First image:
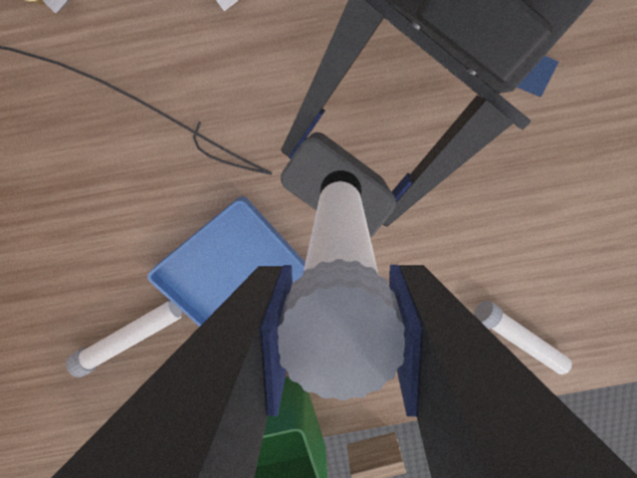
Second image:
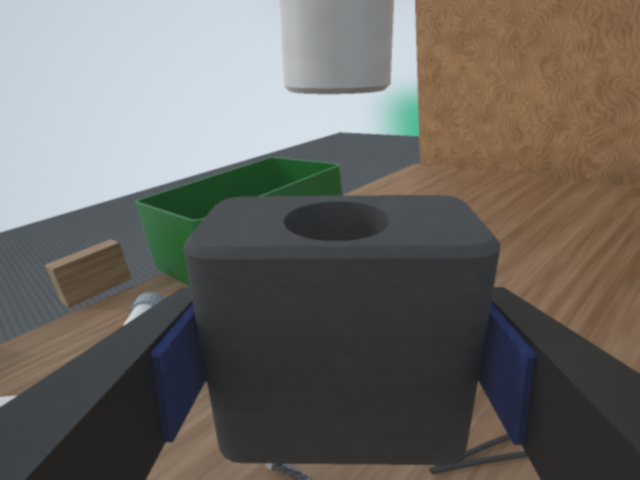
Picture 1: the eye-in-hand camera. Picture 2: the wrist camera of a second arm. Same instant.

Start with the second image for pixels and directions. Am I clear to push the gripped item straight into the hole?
Yes. It's lined up and straight, so push it straight in.
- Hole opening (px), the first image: [340, 190]
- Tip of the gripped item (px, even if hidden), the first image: [340, 202]
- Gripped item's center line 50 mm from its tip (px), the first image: [340, 235]
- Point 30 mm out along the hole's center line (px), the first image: [341, 204]
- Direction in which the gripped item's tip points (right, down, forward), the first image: [0.03, -0.29, 0.96]
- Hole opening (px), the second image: [336, 218]
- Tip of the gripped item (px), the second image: [336, 89]
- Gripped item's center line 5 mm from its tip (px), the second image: [336, 59]
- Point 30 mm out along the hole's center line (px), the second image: [335, 58]
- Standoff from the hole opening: 24.8 mm
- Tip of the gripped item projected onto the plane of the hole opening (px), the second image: [337, 218]
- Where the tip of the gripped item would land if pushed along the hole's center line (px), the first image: [340, 191]
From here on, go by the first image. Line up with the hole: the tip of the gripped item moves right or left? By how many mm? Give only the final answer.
Right, 0.4 mm
